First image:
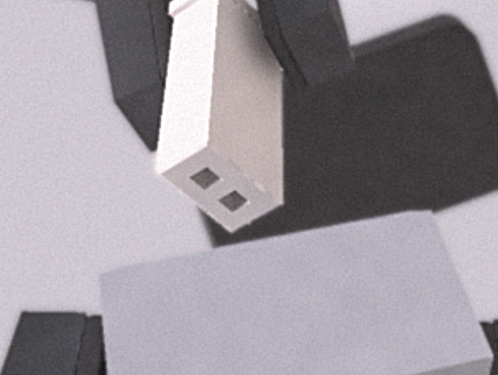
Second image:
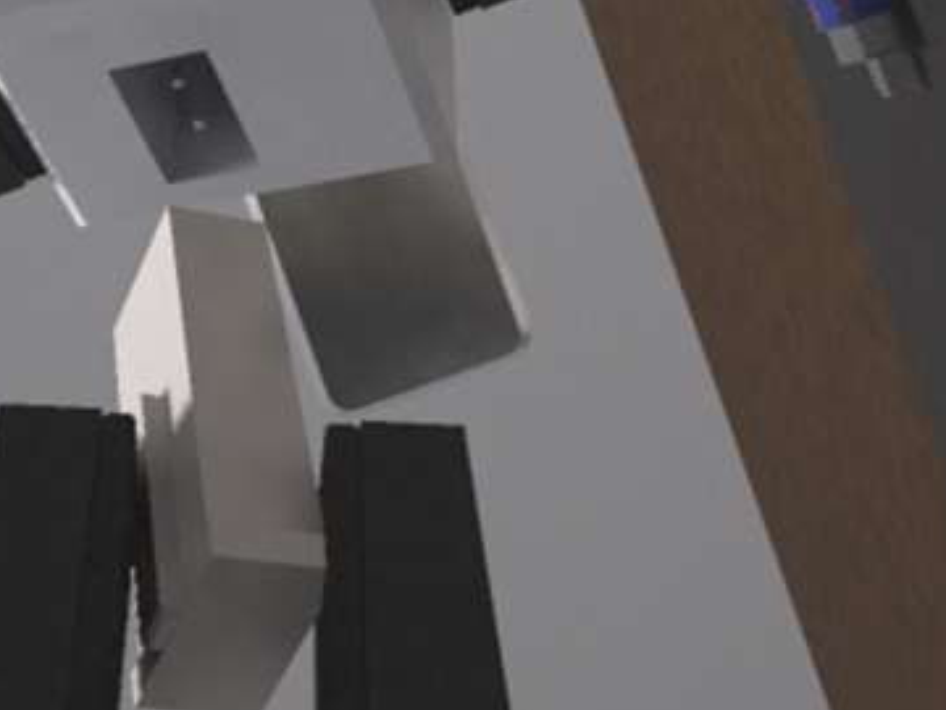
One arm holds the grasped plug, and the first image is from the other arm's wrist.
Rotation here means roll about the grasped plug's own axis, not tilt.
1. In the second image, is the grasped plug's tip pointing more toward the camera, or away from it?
away
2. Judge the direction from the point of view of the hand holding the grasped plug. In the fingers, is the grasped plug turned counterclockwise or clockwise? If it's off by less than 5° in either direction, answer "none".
clockwise
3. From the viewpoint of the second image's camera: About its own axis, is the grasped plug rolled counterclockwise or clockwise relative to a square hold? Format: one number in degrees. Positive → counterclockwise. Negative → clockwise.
-18
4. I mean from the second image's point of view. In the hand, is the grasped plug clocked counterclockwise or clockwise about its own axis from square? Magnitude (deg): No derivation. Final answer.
clockwise, 18°
